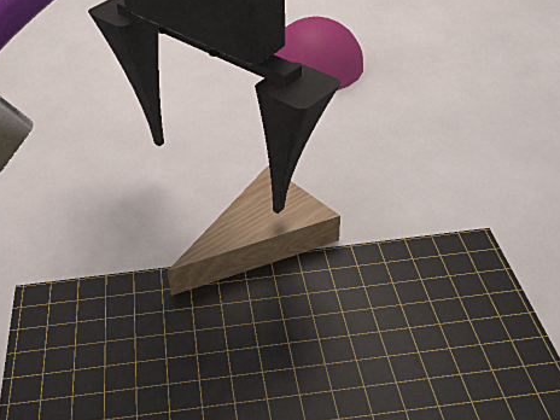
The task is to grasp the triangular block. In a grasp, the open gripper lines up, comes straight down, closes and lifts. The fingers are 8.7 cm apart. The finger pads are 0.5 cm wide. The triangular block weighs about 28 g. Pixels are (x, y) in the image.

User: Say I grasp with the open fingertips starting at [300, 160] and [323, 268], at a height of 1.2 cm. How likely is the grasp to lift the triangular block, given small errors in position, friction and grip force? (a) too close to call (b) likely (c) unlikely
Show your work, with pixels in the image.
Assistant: Way in: clear.
The fingers overlap it by 0.6 cm from their tips.
They meet a corner or a slope.
That's too steep for friction to hold.
Answer: c
